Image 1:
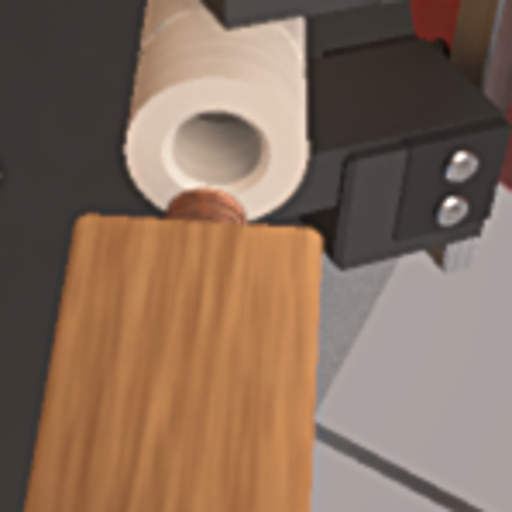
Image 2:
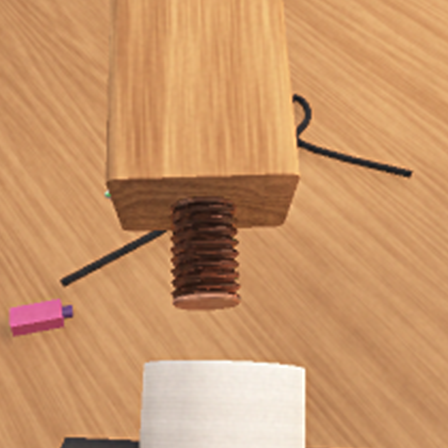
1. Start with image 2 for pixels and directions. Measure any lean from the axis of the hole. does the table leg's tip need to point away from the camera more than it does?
yes

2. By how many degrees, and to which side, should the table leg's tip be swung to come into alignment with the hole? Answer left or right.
4.1 degrees, left

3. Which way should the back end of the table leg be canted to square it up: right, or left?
It should be canted right.

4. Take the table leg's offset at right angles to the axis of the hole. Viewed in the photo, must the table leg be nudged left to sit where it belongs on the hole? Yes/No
No

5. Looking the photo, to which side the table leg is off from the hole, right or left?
Left

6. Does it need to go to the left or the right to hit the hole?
right

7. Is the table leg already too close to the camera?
No
